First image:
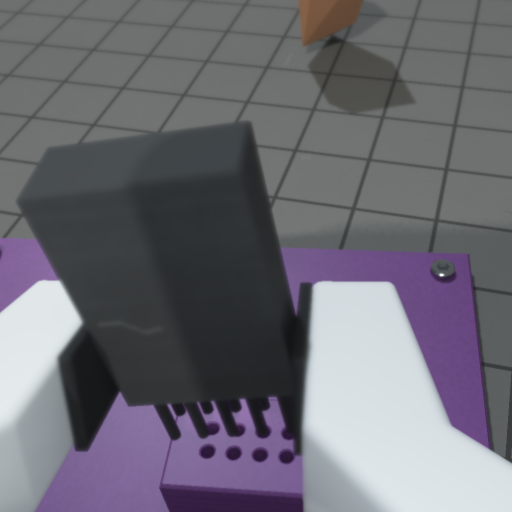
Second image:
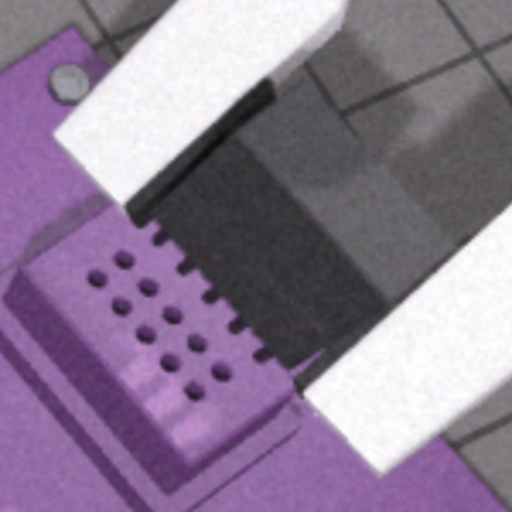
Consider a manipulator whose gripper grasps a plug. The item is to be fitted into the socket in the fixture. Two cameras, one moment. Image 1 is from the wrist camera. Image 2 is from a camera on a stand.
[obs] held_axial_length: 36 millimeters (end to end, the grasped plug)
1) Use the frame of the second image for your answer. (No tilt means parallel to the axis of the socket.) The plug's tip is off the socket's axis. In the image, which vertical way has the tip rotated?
Up
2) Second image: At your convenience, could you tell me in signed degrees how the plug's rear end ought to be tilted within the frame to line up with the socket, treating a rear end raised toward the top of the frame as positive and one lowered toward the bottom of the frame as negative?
+9°
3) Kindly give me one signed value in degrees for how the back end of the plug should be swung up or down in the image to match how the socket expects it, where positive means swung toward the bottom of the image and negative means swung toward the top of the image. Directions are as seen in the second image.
-9°
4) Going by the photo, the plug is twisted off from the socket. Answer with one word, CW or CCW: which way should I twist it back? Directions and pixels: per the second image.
CW
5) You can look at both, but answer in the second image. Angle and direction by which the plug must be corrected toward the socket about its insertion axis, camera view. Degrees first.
3° clockwise
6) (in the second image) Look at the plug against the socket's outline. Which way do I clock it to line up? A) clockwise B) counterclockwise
A
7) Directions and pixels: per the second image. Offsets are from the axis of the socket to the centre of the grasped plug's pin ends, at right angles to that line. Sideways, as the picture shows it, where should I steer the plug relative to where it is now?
Further left
